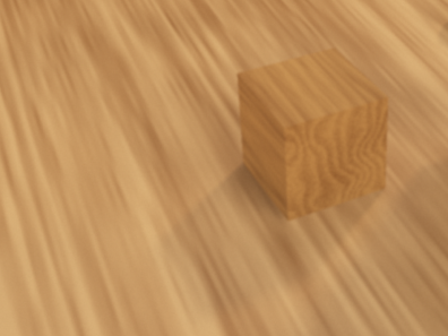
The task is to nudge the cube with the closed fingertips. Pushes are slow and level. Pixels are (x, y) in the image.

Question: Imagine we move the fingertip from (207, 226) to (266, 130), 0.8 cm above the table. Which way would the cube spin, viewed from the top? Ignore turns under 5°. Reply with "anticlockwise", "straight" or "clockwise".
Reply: clockwise
